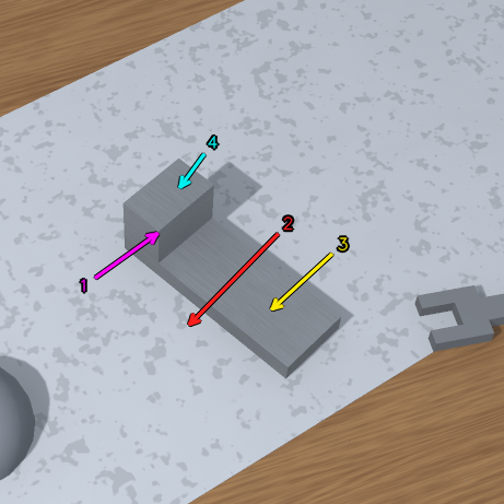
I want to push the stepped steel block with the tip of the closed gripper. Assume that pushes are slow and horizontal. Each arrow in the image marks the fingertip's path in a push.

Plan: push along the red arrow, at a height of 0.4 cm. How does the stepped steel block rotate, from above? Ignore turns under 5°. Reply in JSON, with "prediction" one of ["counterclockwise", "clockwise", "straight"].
{"prediction": "clockwise"}
